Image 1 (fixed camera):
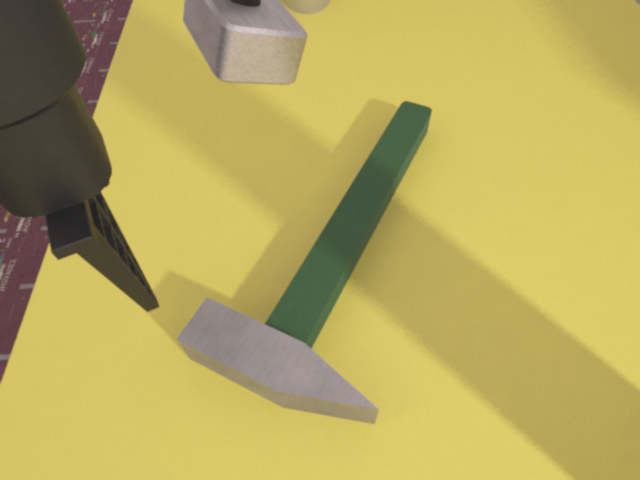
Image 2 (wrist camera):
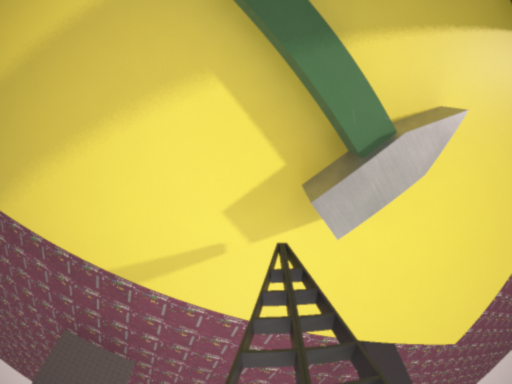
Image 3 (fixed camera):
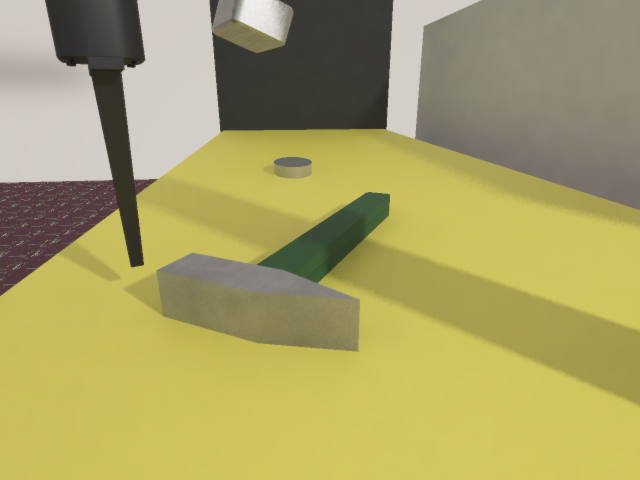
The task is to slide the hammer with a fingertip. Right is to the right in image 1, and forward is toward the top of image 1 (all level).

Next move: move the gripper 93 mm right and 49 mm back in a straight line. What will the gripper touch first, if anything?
The hammer
